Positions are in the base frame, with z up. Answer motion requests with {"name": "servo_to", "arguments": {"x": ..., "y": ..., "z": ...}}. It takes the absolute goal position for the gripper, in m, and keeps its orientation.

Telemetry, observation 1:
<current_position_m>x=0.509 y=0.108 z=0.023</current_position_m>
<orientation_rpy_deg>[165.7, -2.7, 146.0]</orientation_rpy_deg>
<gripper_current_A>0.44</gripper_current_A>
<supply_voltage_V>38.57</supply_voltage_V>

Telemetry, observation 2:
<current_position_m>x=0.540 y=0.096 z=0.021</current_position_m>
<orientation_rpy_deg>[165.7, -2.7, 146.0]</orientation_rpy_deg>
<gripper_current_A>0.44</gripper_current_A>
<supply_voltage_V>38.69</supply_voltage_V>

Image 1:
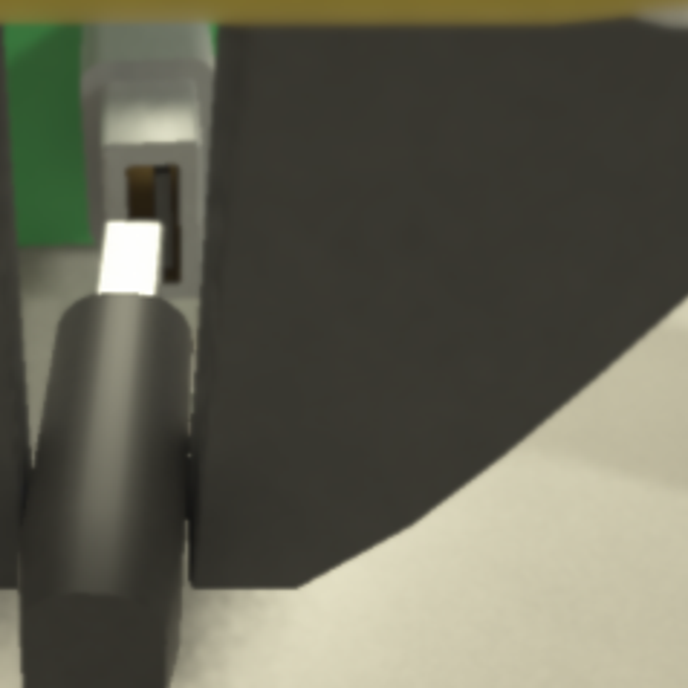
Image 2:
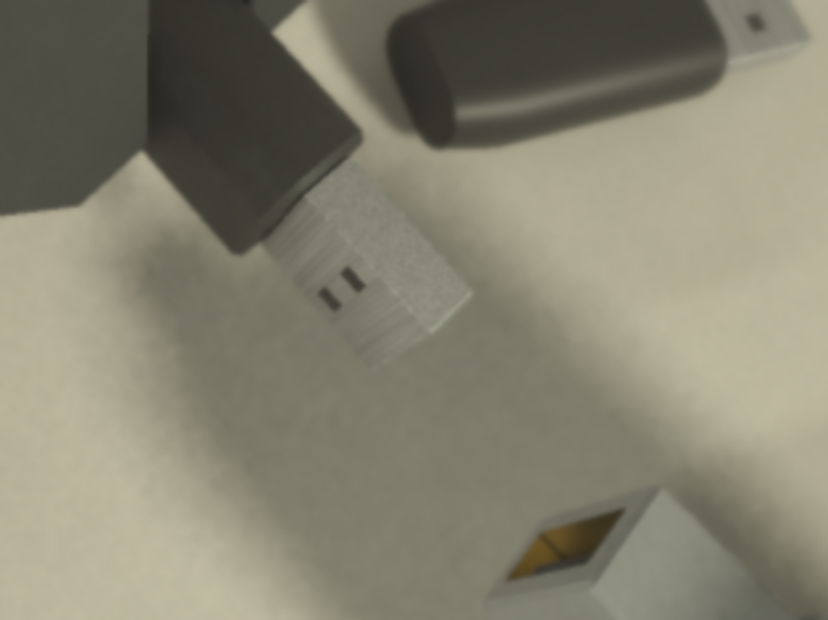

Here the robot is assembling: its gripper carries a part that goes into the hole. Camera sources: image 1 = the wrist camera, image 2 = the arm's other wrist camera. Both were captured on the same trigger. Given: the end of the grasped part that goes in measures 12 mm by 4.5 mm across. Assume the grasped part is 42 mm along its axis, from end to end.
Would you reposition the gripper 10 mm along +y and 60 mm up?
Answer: {"name": "servo_to", "arguments": {"x": 0.540, "y": 0.106, "z": 0.081}}
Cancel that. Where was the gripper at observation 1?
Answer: x=0.509 y=0.108 z=0.023
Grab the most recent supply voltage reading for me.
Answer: 38.69 V
